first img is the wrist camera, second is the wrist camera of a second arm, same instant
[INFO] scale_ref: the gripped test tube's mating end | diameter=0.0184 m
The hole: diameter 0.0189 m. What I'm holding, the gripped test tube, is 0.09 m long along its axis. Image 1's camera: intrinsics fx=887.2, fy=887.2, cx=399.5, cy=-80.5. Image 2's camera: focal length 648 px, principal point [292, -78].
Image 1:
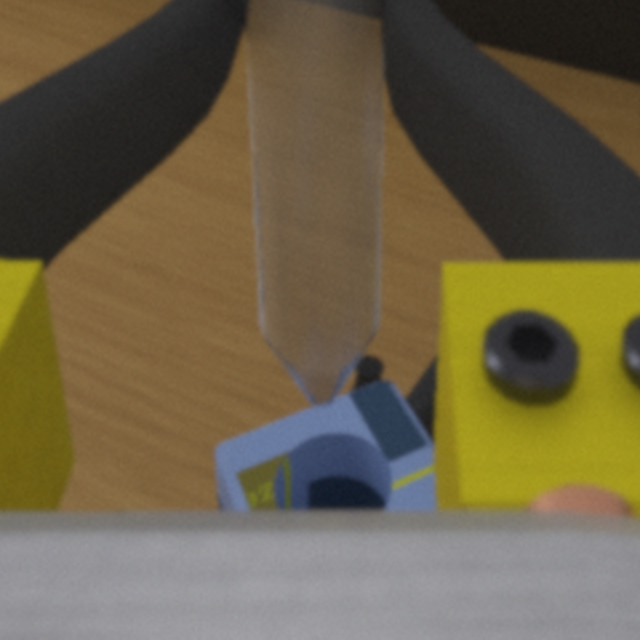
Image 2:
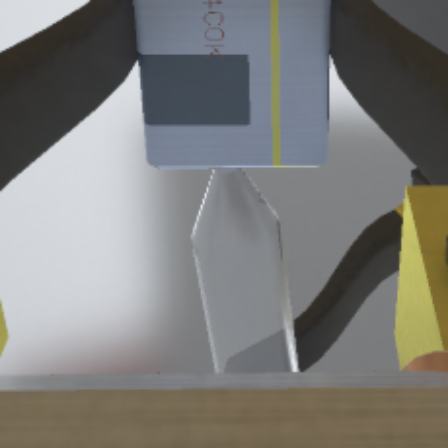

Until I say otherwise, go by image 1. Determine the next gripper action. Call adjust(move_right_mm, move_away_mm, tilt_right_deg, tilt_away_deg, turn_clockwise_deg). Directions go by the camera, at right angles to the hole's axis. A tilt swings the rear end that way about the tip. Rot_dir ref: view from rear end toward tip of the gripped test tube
adjust(1.6, -5.2, 0, 6, 0)
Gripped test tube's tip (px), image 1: [322, 394]
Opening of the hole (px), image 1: [333, 481]
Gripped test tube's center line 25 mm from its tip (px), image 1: [319, 273]
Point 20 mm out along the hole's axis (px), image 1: [332, 380]
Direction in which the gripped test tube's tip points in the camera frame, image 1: [-0.02, 0.93, 0.37]
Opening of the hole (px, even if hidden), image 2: [252, 110]
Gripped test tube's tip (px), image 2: [226, 165]
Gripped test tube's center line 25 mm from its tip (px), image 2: [241, 262]
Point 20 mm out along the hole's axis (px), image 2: [254, 196]
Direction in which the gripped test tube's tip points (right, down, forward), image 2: [-0.09, -0.94, -0.33]
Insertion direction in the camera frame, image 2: [0.00, -0.96, -0.29]
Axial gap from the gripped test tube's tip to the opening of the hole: 12.3 mm
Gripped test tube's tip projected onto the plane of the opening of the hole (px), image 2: [224, 111]
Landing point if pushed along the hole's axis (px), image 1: [323, 454]
